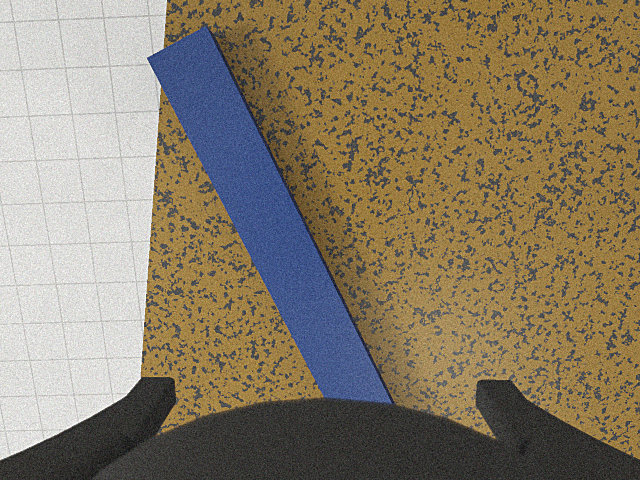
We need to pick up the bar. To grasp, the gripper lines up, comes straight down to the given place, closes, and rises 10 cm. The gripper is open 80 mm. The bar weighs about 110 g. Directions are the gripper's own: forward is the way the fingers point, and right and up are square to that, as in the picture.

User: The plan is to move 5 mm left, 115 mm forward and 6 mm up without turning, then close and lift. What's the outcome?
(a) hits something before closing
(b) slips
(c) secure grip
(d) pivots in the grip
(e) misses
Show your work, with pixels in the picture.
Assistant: Open fingertips: (241, 263) and (392, 264)
Their height above the table: 17 mm
Way in: clear.
Between the pads: nothing. They close 2 mm short of it.
Answer: e
